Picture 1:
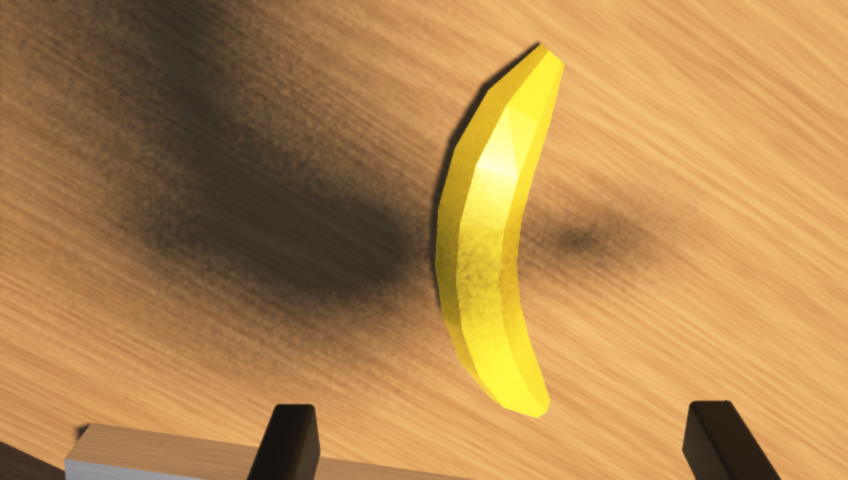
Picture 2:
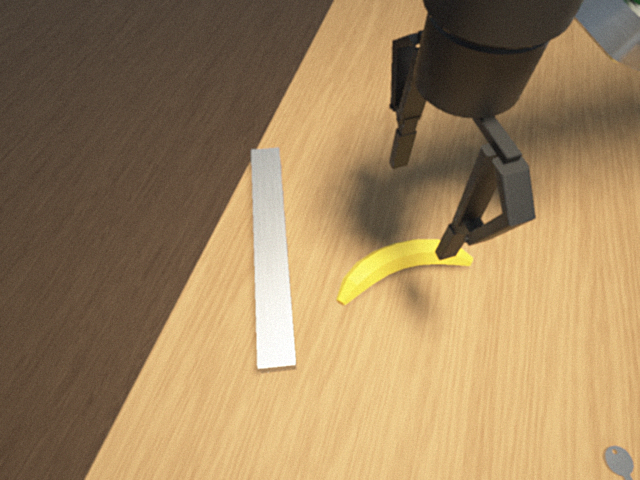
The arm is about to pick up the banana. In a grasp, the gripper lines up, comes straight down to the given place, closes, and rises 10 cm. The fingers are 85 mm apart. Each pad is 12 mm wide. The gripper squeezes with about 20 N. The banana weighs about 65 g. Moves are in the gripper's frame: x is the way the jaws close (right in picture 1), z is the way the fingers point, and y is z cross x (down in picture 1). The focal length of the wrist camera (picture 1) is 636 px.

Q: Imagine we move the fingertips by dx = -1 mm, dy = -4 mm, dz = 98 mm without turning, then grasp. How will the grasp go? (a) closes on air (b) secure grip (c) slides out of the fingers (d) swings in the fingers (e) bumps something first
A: b

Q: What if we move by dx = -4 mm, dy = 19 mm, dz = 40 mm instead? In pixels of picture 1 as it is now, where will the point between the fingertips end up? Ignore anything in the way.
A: (475, 390)

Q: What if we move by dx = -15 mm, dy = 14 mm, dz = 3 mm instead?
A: (435, 464)

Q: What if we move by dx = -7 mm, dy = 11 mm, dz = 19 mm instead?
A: (468, 414)

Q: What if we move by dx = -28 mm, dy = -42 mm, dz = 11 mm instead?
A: (374, 245)

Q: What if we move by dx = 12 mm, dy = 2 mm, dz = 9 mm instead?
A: (545, 408)

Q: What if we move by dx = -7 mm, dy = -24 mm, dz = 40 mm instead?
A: (463, 260)
